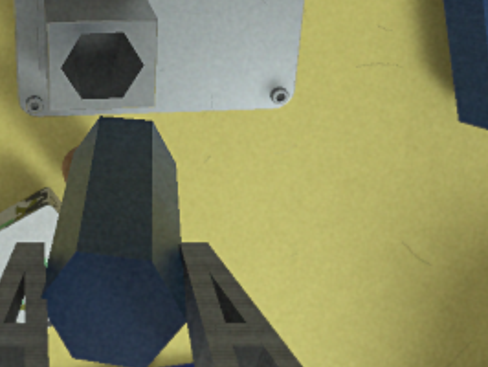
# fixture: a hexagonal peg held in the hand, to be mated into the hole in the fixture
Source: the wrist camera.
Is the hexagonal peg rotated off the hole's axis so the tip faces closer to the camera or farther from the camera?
Farther

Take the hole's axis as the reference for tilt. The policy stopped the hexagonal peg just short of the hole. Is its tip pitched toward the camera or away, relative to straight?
Its tip is pitched away from the camera.

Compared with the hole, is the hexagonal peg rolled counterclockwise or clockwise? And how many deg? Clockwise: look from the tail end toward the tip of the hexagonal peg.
Clockwise, 2 deg

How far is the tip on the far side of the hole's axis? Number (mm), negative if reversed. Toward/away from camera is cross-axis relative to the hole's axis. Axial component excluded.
4.3

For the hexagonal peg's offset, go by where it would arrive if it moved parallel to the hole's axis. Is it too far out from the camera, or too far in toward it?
Too far out from the camera, 4.3 mm.

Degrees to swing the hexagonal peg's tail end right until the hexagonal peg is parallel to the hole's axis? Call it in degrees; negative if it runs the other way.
10

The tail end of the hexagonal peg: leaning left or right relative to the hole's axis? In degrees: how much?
Left, 10 deg

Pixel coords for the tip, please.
(124, 158)

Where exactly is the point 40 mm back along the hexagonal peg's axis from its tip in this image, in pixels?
(113, 280)

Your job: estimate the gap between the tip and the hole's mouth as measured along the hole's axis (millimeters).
37.7 mm

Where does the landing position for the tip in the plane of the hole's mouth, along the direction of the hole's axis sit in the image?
(103, 81)

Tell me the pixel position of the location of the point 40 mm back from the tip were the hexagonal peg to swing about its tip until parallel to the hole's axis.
(161, 297)
